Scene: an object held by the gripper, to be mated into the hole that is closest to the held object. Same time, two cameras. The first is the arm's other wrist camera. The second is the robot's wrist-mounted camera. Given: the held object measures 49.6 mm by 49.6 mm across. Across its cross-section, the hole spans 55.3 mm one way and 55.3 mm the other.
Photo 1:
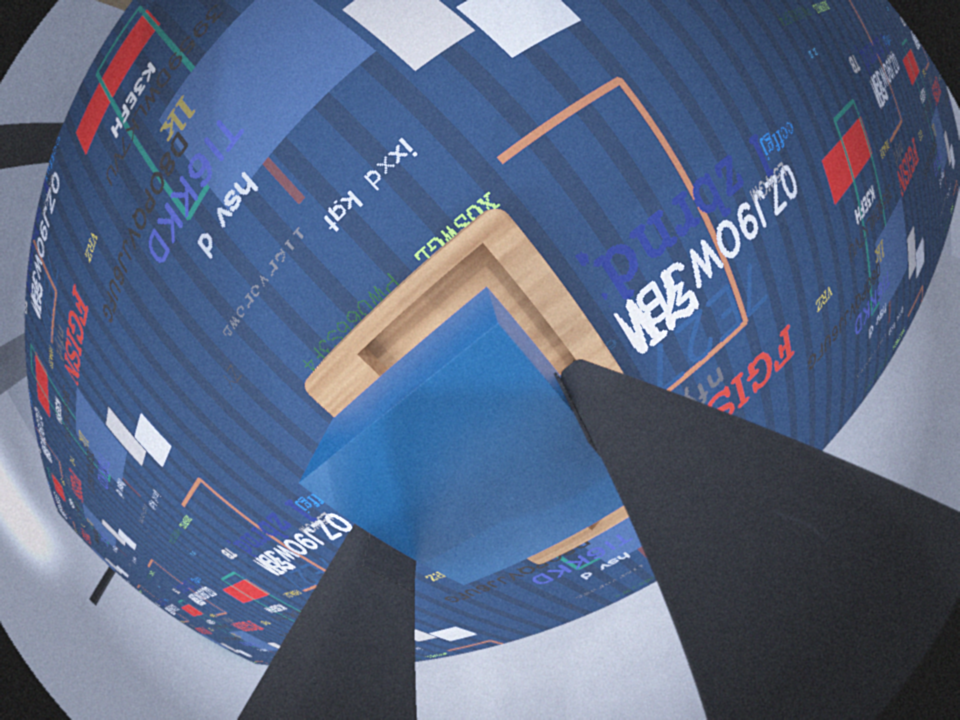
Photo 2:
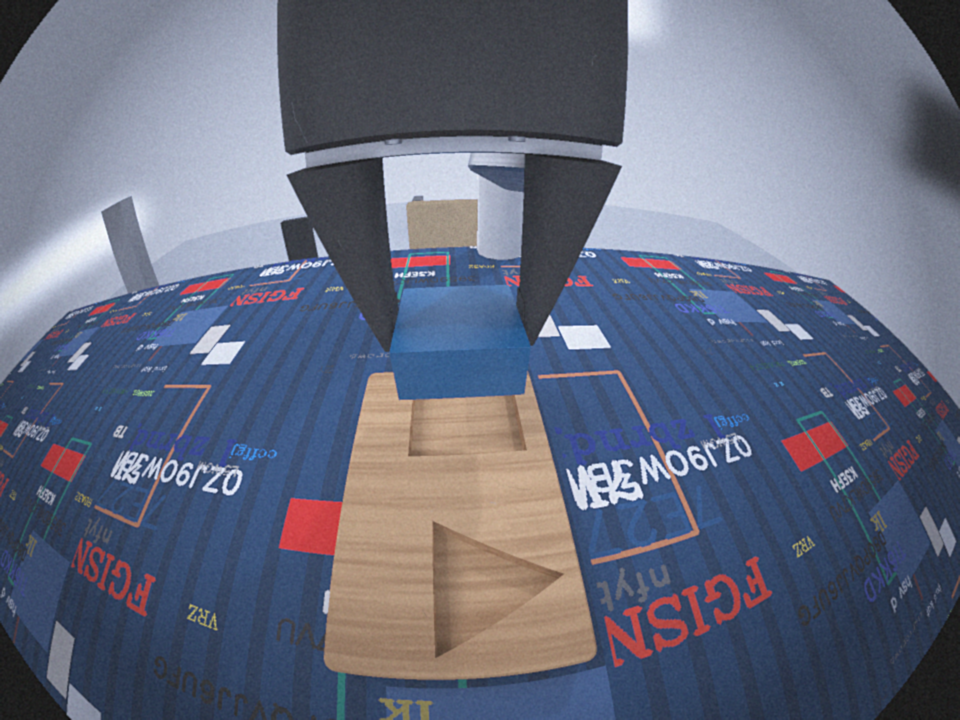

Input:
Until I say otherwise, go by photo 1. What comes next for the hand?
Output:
It's lined up and straight, so slide it straight in.
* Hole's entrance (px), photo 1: [471, 361]
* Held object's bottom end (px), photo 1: [472, 429]
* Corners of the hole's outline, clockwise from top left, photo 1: [356, 354], [482, 242], [582, 368], [463, 452]
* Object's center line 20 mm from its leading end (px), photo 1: [475, 488]
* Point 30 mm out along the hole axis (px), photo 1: [475, 411]
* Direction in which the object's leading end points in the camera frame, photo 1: [-0.03, -0.40, 0.92]
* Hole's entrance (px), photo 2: [464, 410]
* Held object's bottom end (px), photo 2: [459, 358]
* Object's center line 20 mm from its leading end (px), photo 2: [458, 320]
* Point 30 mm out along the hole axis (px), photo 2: [463, 366]
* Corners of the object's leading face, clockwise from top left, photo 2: [408, 330], [506, 326], [524, 394], [398, 400]
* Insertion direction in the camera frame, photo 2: [0.00, 0.79, 0.61]
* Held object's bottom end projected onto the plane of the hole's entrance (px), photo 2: [461, 412]
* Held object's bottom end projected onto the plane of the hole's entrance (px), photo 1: [469, 366]
